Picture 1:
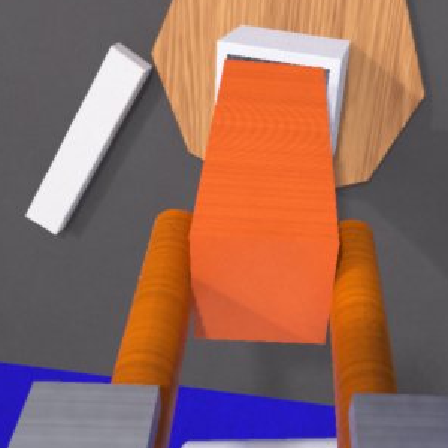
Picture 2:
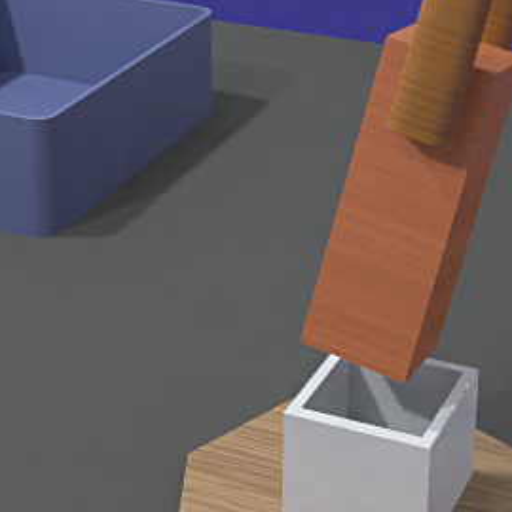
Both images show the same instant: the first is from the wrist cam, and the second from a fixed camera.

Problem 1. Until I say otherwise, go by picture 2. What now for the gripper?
Tilt the gripped peg's rear end 13° left and 6° towards the camera, pivoting on its tip. Shift the gripped peg 4.8 mm right and 3.2 mm towards the camera. Then slide it straight in.

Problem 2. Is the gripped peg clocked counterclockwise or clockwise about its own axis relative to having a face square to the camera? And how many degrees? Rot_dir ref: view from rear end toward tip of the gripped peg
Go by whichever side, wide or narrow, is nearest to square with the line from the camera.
Clockwise, 13°
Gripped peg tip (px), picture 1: (271, 108)
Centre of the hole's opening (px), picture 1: (273, 112)
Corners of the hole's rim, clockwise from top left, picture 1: (226, 53), (330, 69), (317, 168), (222, 152)
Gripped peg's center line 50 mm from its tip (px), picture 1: (267, 186)
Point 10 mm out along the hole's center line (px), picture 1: (268, 120)
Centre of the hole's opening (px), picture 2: (384, 389)
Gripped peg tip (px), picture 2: (370, 344)
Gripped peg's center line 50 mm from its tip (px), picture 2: (414, 192)
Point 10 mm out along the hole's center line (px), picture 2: (385, 360)
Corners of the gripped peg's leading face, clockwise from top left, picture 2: (300, 341), (339, 307), (437, 346), (404, 384)
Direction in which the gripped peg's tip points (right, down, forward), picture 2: [-0.27, 0.95, 0.18]
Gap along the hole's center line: 13.5 mm
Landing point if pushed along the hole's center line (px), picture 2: (368, 383)
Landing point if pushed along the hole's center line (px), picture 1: (278, 98)
